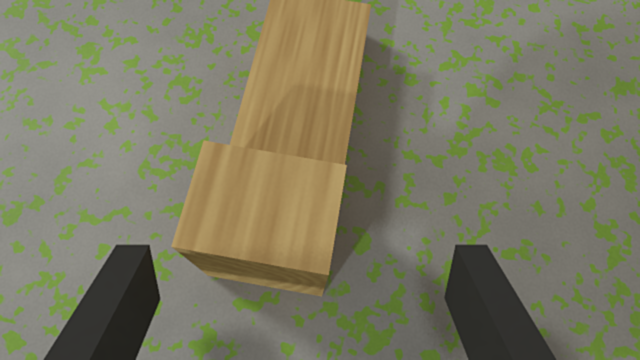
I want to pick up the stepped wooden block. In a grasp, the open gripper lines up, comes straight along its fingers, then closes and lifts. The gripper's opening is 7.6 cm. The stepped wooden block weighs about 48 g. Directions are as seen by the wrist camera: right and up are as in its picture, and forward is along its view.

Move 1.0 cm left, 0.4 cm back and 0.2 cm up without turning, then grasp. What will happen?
It's held firmly, and lifts cleanly.

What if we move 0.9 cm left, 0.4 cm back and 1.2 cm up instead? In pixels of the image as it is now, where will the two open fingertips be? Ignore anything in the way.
(113, 223) and (415, 223)
